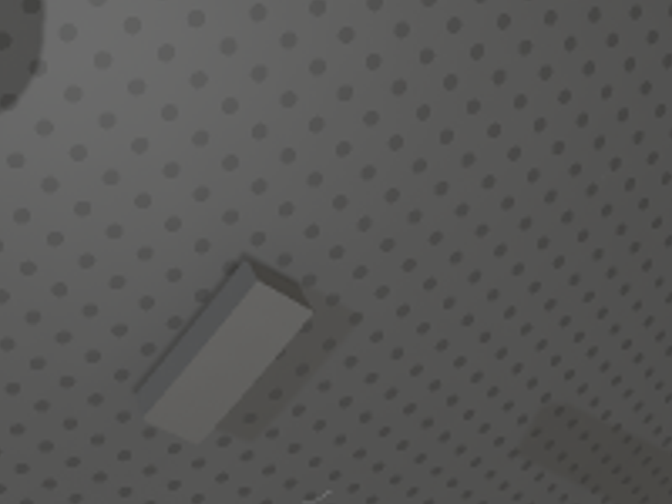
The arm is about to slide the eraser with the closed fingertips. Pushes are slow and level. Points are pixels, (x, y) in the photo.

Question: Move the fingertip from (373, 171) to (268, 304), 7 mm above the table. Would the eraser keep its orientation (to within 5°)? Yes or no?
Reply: Yes
